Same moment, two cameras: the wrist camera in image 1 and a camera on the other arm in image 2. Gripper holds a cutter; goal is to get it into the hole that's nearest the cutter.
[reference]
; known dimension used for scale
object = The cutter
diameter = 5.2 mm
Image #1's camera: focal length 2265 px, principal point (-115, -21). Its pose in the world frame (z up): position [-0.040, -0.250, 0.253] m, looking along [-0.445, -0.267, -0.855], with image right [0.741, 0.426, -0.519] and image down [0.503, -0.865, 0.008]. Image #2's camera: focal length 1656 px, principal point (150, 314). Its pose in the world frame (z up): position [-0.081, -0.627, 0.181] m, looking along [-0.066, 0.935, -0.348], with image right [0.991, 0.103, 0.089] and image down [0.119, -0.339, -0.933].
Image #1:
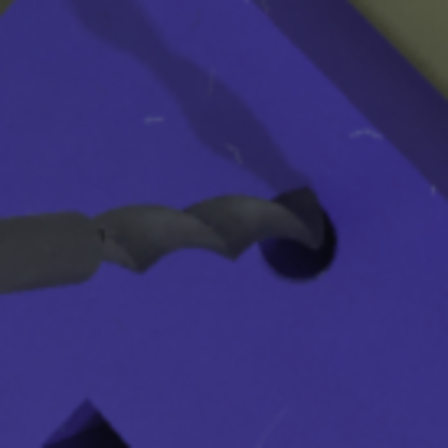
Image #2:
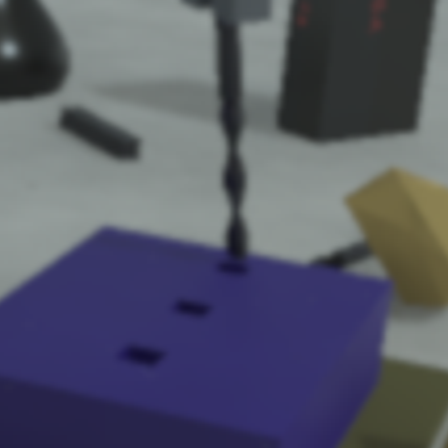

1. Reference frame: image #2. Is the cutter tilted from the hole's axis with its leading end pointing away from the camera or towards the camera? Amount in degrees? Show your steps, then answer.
If it were straight, the cutter would be seen about 72° from end-on
It's seen about 69° from end-on
Its tail end leans 72 - 69 = 3° towards the camera, so its leading end points away from the camera
=> away, 3°

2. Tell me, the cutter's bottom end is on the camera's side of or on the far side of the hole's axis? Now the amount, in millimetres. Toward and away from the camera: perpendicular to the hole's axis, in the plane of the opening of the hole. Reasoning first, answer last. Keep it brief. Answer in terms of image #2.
Image #2: leading end at (237, 257), hole at (232, 267)
Image #1: leading end at (311, 218), hole at (295, 239)
Let g be the gap along the axis, d the offset away from image #2's camera, and s the offset to the right in image #2
s ≈ 0.7 mm
In image #2 it looks 2.2 mm out along the axis: 0.95 g + 0.32 d = 2.2
In image #1 it looks -1.8 mm out along the axis: 0.38 g - 0.68 d - 0.63 s = -1.8
Solving: g = 1.4 mm, d = 2.8 mm
=> far side, 2.8 mm

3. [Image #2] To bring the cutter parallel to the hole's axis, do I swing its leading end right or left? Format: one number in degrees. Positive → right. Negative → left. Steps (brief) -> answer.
Leading end at (237, 257)
30 mm back along its center line: (231, 117)
If it were straight, that would be at (253, 116)
The difference has a component of 21.7 px left
At about 5.01 px/mm, that's 21.7 / 5.01 = 4.3 mm
Its tail end leans asin(4.3 / 30) = 8° that way, so its leading end points right
=> -8
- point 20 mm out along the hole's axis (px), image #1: (199, 266)
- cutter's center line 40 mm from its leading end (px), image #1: (23, 253)
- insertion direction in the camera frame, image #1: [0.52, -0.01, 0.85]
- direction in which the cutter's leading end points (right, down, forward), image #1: [0.64, 0.02, 0.77]
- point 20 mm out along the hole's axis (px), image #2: (243, 173)
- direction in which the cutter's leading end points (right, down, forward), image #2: [0.06, 0.92, 0.38]
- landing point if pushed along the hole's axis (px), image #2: (236, 264)
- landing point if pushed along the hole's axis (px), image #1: (317, 216)

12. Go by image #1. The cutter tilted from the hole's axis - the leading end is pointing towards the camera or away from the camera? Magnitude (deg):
towards, 8°
